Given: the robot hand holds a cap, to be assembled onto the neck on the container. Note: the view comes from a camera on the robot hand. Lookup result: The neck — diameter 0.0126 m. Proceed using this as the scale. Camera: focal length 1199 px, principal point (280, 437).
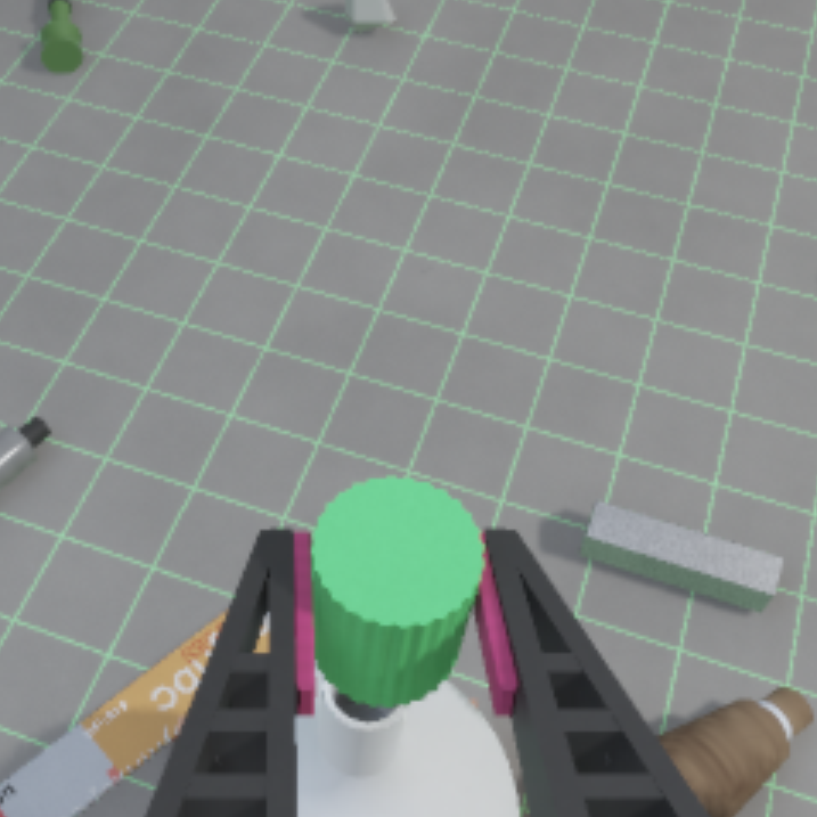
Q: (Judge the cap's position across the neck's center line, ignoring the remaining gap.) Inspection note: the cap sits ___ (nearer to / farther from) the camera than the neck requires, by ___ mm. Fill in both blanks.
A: Nearer to, 1 mm
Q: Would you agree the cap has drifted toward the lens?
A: Yes
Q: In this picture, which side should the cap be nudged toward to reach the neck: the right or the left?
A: It should be nudged toward the left.
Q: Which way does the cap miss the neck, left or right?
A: right
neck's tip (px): (366, 687)
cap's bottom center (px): (383, 635)
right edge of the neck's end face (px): (411, 694)
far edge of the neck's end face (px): (372, 646)
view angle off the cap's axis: 26 degrees
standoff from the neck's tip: 19 mm
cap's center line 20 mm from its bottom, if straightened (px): (396, 558)
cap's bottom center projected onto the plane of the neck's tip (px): (374, 695)
